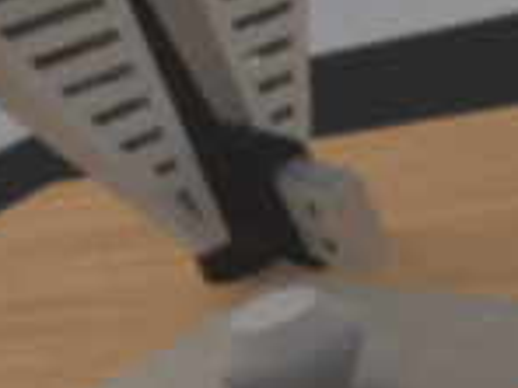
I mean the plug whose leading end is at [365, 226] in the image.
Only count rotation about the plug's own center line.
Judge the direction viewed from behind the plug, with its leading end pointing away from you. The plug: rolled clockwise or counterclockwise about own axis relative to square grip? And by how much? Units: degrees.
10° clockwise
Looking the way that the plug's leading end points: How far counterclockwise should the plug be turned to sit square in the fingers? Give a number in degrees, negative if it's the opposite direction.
10
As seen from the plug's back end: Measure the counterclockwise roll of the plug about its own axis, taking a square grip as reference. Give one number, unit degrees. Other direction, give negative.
-10
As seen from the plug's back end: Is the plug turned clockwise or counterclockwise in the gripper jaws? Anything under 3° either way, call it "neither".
Clockwise
